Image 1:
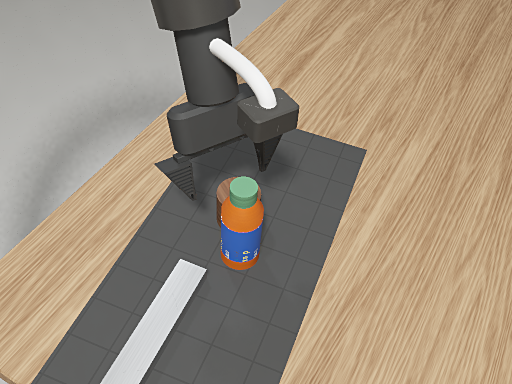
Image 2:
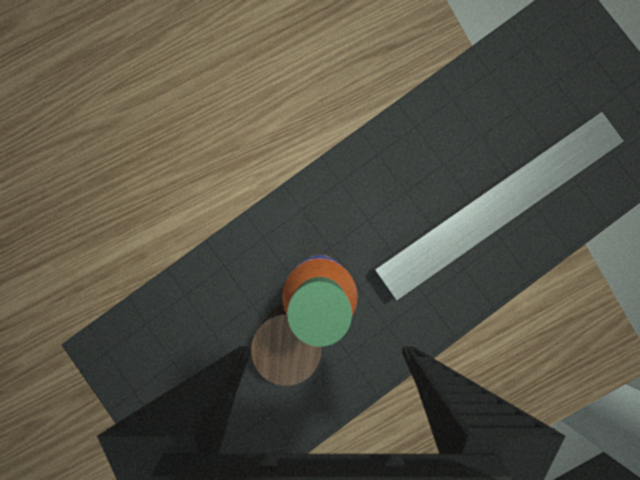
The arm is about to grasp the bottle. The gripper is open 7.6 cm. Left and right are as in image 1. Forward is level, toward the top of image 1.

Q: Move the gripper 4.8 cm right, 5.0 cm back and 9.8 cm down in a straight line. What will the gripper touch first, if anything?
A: The bottle
